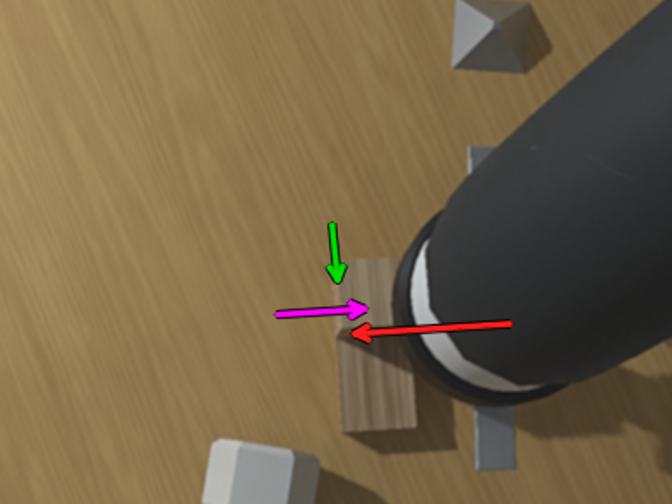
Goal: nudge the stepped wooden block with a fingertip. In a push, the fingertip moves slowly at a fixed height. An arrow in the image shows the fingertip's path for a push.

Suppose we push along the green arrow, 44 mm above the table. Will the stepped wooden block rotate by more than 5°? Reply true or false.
true
